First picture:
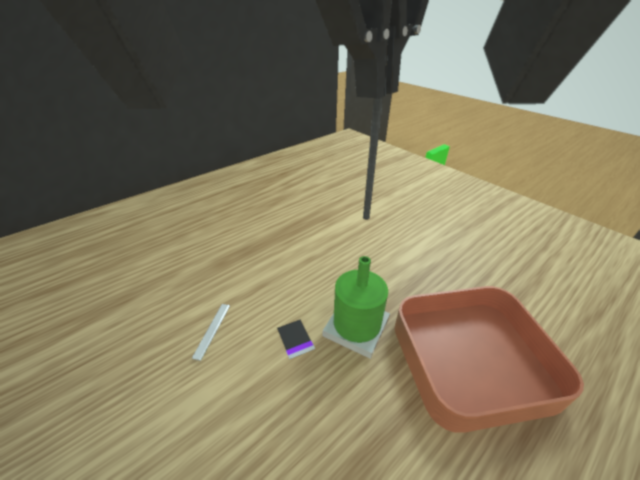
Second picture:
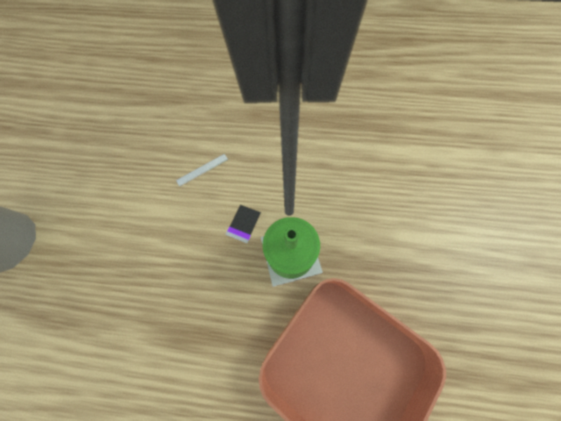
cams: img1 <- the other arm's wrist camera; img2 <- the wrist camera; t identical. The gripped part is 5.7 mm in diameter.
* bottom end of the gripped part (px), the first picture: (366, 217)
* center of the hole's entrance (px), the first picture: (365, 259)
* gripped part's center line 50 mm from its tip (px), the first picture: (372, 159)
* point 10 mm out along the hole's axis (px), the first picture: (366, 251)
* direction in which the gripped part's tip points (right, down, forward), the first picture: [0.01, 0.78, 0.62]
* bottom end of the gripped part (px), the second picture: (289, 211)
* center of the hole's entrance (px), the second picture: (291, 234)
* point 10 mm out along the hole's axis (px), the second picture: (291, 230)
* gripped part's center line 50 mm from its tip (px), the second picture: (289, 168)
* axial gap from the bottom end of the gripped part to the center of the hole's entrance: 0.0450 m
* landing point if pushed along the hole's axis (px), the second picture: (289, 230)
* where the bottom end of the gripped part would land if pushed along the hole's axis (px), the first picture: (361, 259)
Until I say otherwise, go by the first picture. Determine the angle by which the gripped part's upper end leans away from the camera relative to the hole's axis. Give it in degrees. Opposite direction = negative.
0
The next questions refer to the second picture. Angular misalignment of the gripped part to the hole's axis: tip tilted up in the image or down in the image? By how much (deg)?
down, 1 degree
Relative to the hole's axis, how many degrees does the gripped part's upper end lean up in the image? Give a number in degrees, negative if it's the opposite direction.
1
